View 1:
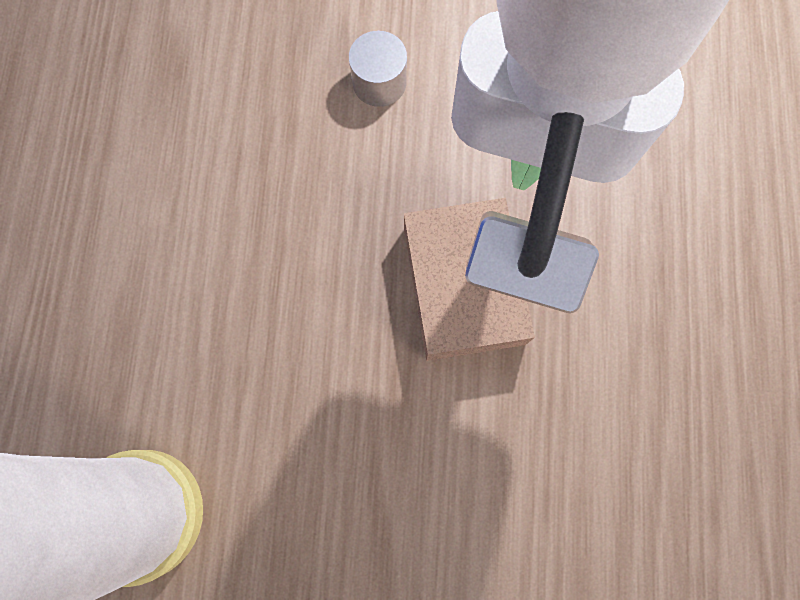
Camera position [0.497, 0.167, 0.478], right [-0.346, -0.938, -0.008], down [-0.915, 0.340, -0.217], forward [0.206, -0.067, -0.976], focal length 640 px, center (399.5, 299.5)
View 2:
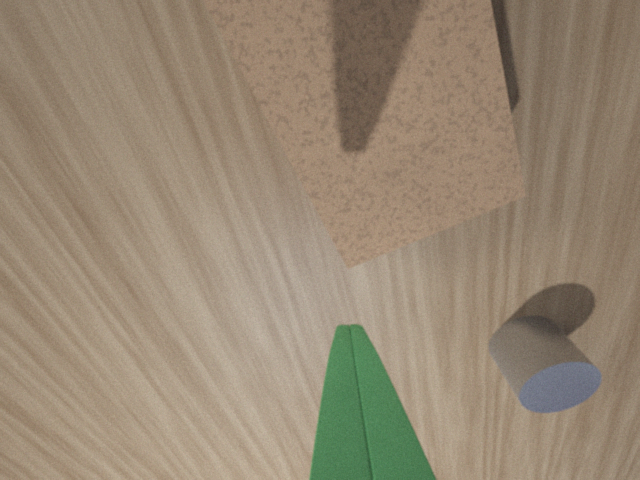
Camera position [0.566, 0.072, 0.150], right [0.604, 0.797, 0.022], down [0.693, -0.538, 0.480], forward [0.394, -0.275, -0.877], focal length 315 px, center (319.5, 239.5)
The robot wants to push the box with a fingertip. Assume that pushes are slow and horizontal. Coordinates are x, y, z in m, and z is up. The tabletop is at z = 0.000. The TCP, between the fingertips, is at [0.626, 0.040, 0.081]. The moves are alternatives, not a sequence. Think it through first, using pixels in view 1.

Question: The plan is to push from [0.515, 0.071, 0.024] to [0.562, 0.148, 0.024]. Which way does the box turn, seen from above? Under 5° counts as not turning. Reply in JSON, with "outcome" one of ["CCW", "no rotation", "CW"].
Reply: Center of mass: [465, 280]
Path: [524, 369] to [399, 345]
Looking along the push, its line passes 0.058 m left of the center of mass.
Pushing on the left turns it clockwise.
Answer: {"outcome": "CW"}

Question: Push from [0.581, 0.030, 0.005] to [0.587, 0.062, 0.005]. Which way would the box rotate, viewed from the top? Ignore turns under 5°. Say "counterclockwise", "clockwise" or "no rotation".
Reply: Center of mass: [465, 280]
Path: [536, 272] to [494, 279]
The line of the push goes through the center of mass.
That leaves almost no lever to turn it.
Answer: no rotation

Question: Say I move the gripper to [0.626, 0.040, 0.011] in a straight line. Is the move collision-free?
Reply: Path of the gripper's tip: [519, 186] to [503, 222]
Height above the table: 0.081 m to 0.011 m
After 0.046 m, a finger hits the box at [504, 212].
Answer: No.

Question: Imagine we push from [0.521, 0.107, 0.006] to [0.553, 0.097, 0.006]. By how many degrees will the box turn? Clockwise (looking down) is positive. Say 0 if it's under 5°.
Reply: Center of mass: [465, 280]
Path: [471, 381] to [467, 337]
The line of the push goes through the center of mass.
That leaves almost no lever to turn it.
Answer: 0

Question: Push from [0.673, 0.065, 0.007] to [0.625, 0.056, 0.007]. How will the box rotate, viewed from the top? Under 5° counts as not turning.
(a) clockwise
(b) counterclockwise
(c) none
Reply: Center of mass: [465, 280]
Path: [450, 181] to [482, 232]
Looking along the push, its line passes 0.034 m left of the center of mass.
Pushing on the left turns it clockwise.
Answer: a
